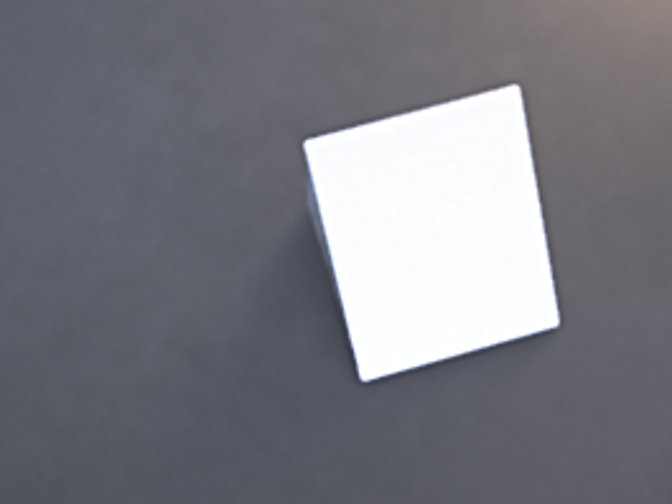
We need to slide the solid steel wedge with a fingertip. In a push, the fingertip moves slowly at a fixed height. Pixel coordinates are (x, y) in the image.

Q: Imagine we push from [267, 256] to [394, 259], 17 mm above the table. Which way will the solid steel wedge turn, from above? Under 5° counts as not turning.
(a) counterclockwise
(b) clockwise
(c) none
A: a
